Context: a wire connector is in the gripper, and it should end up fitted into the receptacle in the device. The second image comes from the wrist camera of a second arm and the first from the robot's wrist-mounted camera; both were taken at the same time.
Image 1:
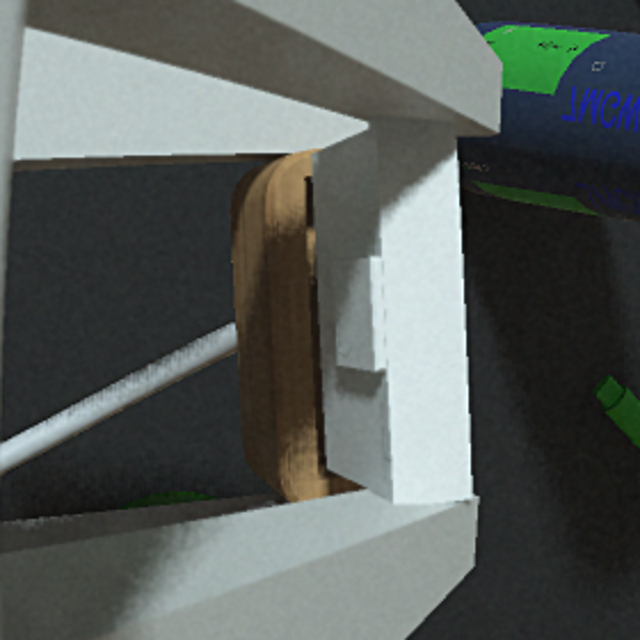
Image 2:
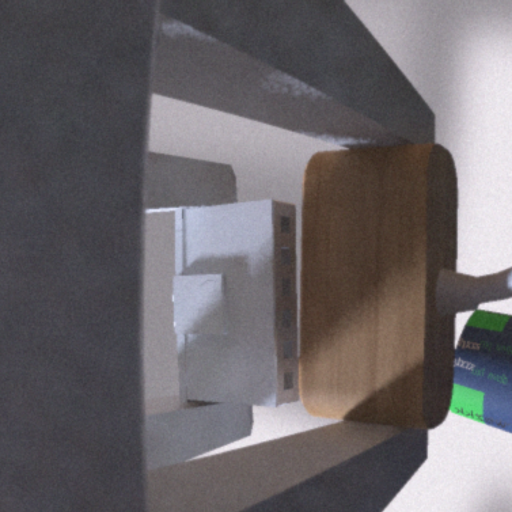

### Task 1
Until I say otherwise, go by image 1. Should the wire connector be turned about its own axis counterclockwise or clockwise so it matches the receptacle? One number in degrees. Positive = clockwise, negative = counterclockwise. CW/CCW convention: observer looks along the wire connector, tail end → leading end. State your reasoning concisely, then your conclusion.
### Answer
Across its leading end, its midline runs from x=343, y=153 to x=358, y=465
Matched to the receptacle, that would run from x=342, y=153 to x=359, y=465
So it's rolled about 0°
Final answer: 0
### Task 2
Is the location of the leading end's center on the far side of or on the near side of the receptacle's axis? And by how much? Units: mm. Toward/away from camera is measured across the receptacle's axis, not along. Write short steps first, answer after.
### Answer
Image 1: leading end at x=350, y=310, receptacle at x=345, y=327
Image 2: leading end at x=286, y=302, receptacle at x=323, y=289
Let g be the gap along the axis, d the offset away from image 1's camera, and s the offset downward in image 1
s ≈ -2.3 mm
In image 1 it looks 0.3 mm out along the axis: 0.31 g + 0.95 d + 0.02 s = 0.3
In image 2 it looks 6.9 mm out along the axis: 0.88 g - 0.45 d + 0.11 s = 6.9
Solving: g = 7.1 mm, d = -2.0 mm
Final answer: near side, 2.0 mm
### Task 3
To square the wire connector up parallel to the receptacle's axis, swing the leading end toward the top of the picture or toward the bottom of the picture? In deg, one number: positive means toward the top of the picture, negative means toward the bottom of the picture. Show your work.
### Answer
Leading end at x=350, y=310
20 mm back along its center line: x=410, y=311
If it were straight, that would be at x=408, y=318
The difference has a component of 7.4 px toward the top of the picture
At about 9.33 px/mm, that's 7.4 / 9.33 = 0.8 mm
Its tail end leans asin(0.8 / 20) = 2° that way, so its leading end points toward the bottom of the picture
Final answer: 2
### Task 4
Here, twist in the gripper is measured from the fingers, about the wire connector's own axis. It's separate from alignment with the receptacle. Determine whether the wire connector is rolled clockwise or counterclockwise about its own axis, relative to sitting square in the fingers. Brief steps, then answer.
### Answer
Across its leading end, its midline runs from x=343, y=153 to x=358, y=465
Square in the fingers, that would run from x=358, y=154 to x=343, y=465
So it's rolled about 6° counterclockwise
Final answer: counterclockwise
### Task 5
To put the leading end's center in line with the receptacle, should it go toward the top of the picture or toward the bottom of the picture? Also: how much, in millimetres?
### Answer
down, 2.3 mm
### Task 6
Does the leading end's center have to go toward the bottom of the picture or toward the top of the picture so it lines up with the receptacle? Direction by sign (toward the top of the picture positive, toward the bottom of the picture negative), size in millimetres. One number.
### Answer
-2.3
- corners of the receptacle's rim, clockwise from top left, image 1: x=304, y=176, x=372, y=174, x=384, y=472, x=318, y=480
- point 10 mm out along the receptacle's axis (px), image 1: x=370, y=332
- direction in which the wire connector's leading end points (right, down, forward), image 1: [-0.34, -0.06, 0.94]
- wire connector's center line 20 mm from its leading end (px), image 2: x=205, y=304
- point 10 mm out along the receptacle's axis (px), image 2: x=277, y=288
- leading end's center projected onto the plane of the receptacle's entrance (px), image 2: x=319, y=304
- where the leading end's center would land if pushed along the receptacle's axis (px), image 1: x=333, y=307
